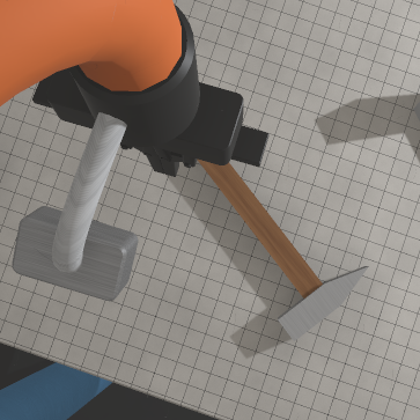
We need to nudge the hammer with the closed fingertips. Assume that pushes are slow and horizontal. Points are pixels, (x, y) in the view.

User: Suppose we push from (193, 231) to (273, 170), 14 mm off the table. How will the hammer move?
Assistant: It slides, and turns clockwise by about 25° (seen from above).
